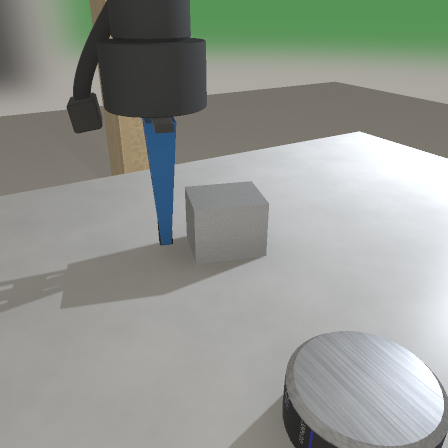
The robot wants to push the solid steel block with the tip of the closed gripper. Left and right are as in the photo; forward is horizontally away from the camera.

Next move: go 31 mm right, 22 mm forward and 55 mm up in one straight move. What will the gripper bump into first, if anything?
The solid steel block
